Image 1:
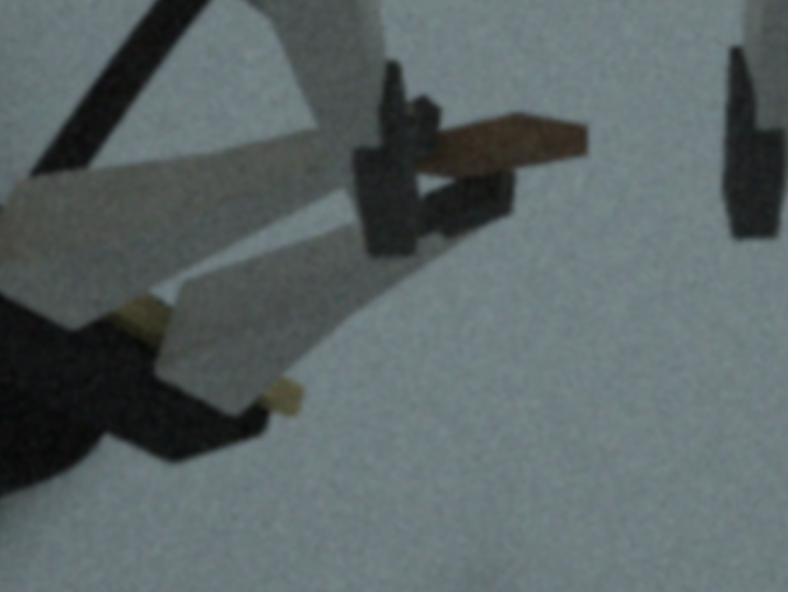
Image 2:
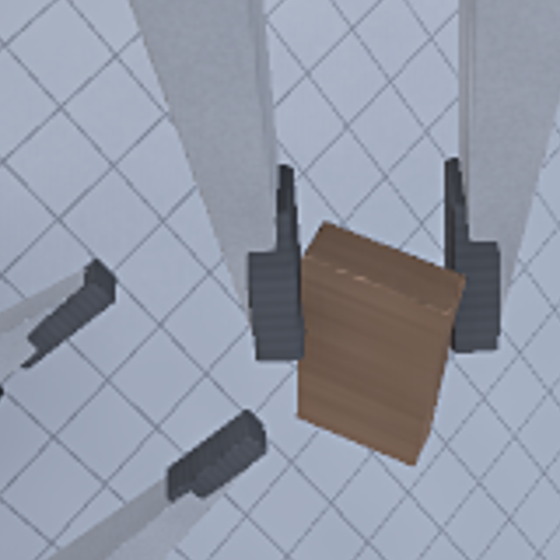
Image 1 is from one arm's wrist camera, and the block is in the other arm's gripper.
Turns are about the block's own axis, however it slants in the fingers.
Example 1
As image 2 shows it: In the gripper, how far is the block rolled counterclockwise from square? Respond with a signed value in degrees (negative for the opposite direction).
-26
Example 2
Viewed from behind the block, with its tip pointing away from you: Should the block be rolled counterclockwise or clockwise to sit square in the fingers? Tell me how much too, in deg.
26° counterclockwise
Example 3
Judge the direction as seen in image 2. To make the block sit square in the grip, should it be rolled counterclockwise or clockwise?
counterclockwise
